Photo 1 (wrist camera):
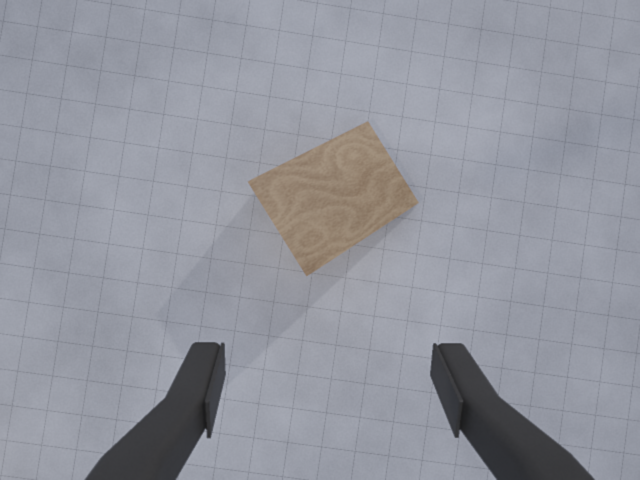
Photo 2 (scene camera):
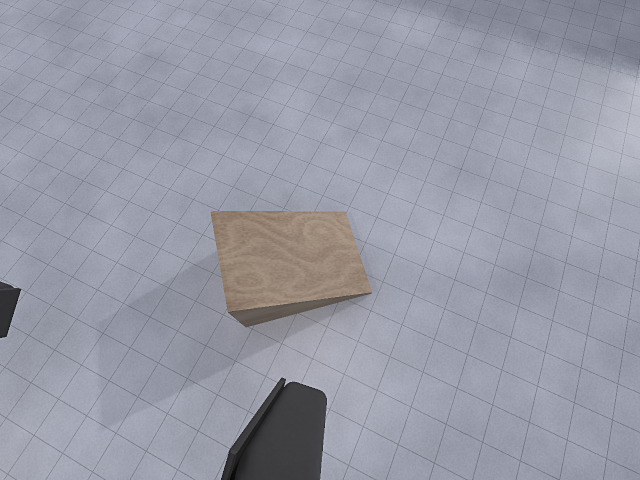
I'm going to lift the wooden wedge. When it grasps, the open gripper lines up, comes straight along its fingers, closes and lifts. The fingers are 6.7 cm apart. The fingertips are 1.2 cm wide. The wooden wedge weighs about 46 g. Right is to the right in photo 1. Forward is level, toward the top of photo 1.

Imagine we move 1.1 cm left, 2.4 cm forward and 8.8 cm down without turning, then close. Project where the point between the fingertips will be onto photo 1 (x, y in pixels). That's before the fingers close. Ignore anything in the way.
(297, 274)

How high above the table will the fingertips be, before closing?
2.2 cm

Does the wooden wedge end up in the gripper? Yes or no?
No

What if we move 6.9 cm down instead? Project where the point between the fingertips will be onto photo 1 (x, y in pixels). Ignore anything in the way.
(320, 329)

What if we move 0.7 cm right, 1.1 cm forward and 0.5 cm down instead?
(349, 323)

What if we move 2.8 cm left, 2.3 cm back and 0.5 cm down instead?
(242, 426)

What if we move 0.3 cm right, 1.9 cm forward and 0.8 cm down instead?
(337, 298)

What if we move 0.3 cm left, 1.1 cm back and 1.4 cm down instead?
(319, 382)

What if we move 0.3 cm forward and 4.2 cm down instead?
(323, 332)

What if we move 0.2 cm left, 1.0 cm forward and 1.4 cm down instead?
(320, 322)

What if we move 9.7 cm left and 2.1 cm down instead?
(53, 349)
